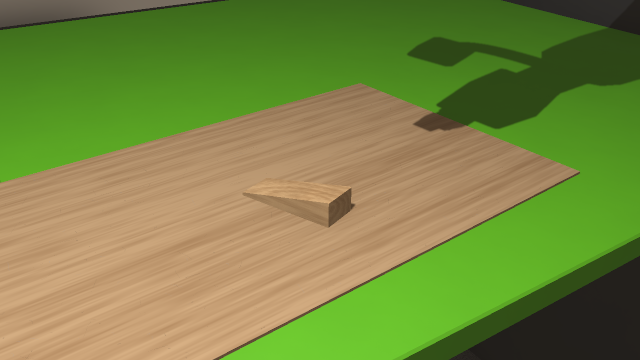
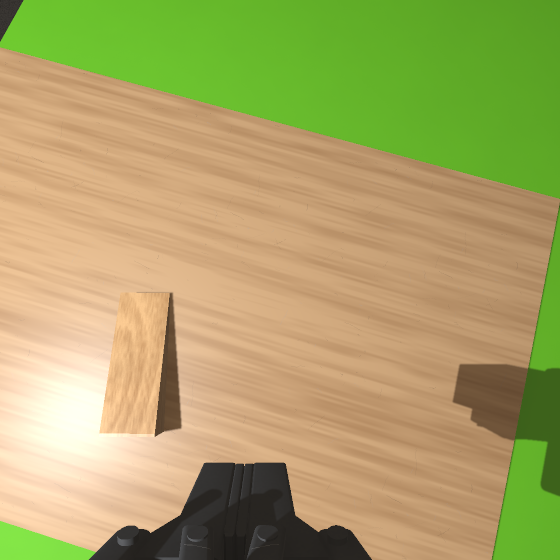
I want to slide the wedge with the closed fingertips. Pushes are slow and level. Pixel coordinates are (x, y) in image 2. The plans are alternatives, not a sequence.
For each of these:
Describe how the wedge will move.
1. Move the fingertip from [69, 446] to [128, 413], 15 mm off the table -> It slides, and turns counterclockwise by about 25° (seen from above).
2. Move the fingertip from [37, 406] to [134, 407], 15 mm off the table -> It slides, and turns counterclockwise by about 30° (seen from above).
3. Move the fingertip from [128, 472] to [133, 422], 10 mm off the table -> It slides along with almost no turn.
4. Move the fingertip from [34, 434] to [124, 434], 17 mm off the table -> It slides, and turns counterclockwise by about 25° (seen from above).
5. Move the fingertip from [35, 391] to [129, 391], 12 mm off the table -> It slides, and turns counterclockwise by about 20° (seen from above).
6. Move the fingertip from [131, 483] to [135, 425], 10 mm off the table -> It slides along with almost no turn.
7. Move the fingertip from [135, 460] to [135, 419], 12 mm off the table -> It slides along with almost no turn.
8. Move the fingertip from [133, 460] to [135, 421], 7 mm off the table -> It slides along with almost no turn.
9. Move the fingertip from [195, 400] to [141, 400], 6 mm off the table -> It slides, and turns clockwise by about 30° (seen from above).
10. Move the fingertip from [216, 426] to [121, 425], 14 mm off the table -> It slides, and turns clockwise by about 40° (seen from above).
